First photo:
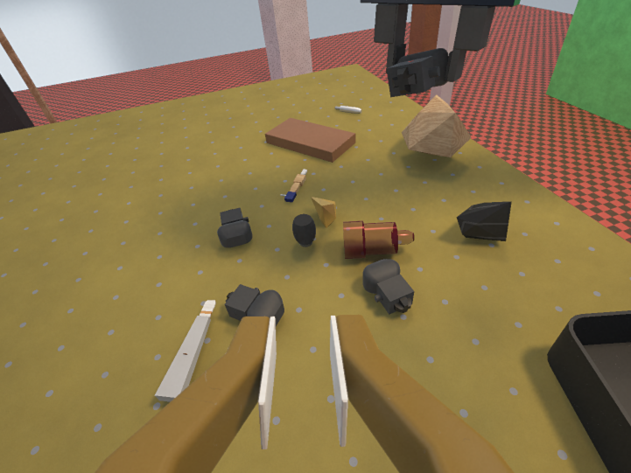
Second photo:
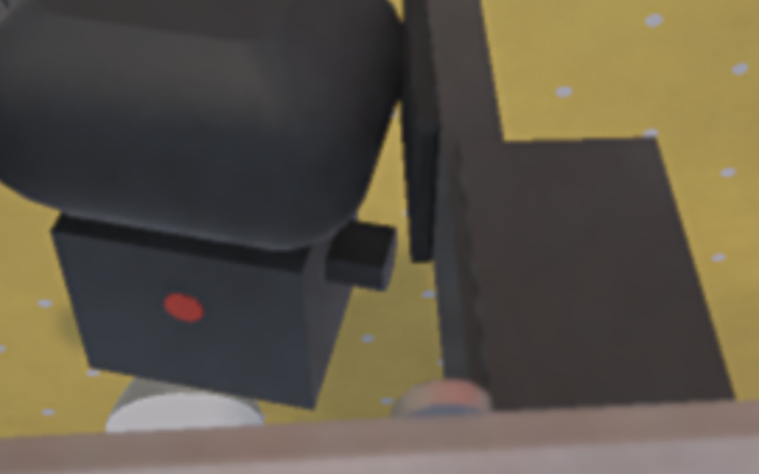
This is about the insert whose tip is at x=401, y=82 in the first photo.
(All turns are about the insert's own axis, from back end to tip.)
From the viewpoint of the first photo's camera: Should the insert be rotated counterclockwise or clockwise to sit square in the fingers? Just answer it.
clockwise
